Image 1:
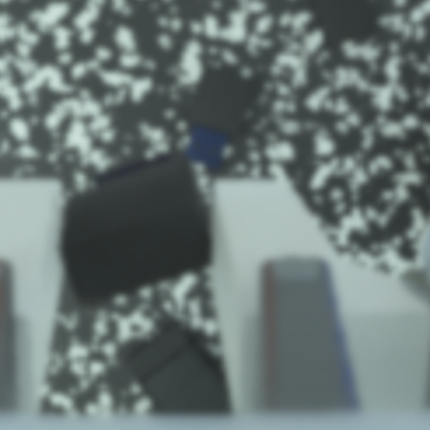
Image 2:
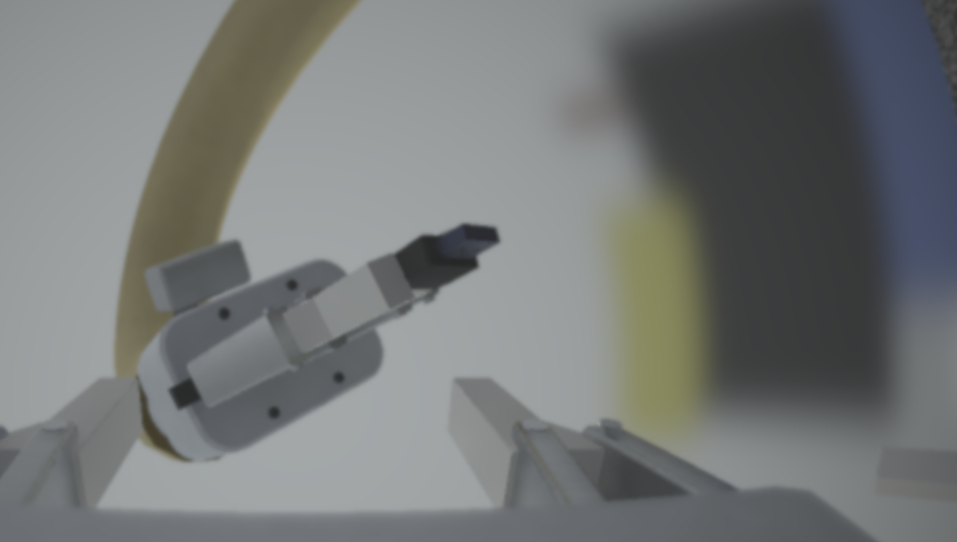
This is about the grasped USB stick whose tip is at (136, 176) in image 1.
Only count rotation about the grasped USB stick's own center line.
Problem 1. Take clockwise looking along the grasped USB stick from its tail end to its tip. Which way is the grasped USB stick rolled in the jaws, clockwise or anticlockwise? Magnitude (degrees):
Anticlockwise, 20°

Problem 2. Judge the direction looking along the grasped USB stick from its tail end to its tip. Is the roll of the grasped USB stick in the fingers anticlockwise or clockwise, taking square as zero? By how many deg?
Anticlockwise, 20°

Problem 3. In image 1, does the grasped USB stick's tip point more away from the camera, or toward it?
Away
